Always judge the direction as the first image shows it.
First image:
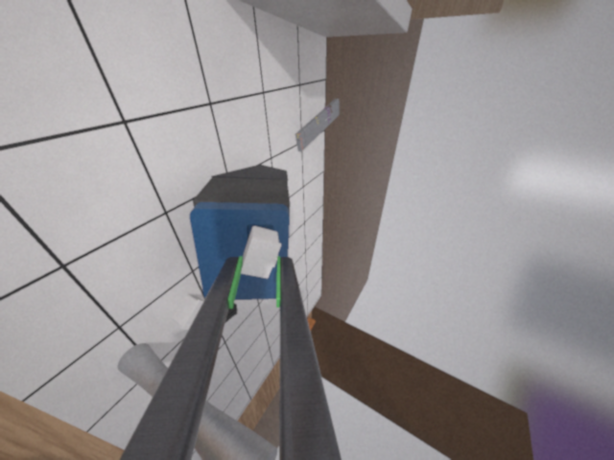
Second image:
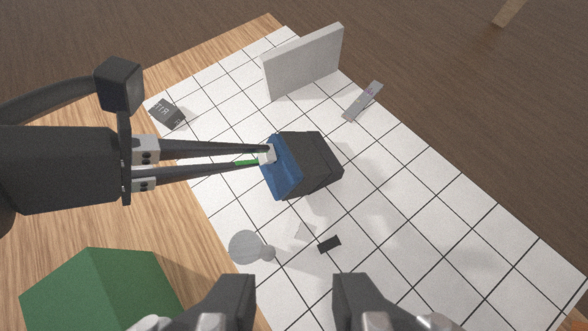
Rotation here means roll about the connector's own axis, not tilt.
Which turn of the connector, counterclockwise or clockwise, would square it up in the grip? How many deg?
18° counterclockwise
